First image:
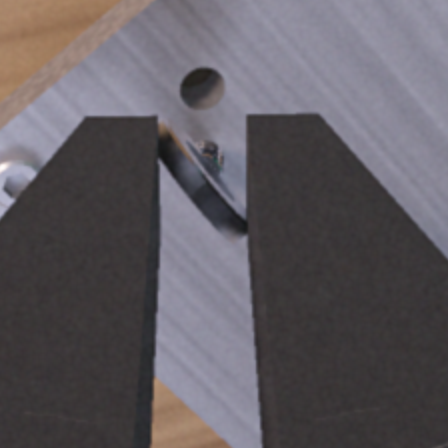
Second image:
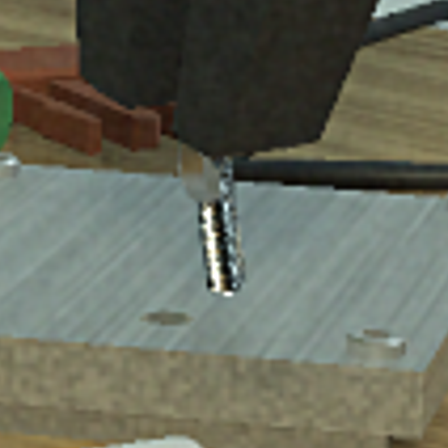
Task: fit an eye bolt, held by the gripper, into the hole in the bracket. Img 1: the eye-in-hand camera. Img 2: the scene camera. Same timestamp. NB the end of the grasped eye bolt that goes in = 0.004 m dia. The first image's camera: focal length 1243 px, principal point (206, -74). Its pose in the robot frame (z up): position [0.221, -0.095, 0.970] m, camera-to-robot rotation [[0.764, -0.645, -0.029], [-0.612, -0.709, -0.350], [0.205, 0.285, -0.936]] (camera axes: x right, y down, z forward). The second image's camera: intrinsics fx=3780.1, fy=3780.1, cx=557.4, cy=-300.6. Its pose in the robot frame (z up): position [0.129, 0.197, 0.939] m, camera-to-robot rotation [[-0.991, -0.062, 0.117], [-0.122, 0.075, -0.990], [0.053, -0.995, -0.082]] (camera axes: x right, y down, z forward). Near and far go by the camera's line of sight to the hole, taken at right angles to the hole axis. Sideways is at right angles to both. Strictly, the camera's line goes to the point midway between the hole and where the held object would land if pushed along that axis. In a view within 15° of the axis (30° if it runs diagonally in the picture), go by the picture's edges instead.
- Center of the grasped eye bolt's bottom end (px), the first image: (205, 158)
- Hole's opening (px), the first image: (202, 88)
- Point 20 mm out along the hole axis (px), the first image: (245, 175)
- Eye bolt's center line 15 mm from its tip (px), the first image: (201, 174)
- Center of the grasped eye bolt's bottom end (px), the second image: (226, 283)
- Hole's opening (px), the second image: (167, 318)
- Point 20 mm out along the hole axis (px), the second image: (176, 114)
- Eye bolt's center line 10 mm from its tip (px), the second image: (215, 200)
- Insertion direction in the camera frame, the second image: [-0.05, 1.00, 0.08]
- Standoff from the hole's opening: 3 mm
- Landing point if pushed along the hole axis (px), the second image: (225, 308)
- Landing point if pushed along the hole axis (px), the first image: (201, 147)
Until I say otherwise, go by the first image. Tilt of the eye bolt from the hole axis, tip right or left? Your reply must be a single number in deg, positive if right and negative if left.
3
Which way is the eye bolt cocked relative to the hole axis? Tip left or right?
Right
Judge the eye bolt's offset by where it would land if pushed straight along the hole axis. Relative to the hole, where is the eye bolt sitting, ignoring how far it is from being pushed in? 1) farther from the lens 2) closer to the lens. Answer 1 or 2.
1
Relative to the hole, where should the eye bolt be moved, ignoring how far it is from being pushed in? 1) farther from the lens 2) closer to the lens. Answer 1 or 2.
2
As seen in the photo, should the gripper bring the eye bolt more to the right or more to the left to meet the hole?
It should bring it more to the right.
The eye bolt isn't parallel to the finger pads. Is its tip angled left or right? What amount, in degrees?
Right, 2°
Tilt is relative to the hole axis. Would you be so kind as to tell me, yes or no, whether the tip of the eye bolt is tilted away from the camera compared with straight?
Yes
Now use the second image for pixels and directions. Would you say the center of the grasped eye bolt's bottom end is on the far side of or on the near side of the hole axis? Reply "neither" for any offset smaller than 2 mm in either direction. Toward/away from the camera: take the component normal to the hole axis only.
Far side
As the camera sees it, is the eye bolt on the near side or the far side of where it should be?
the far side
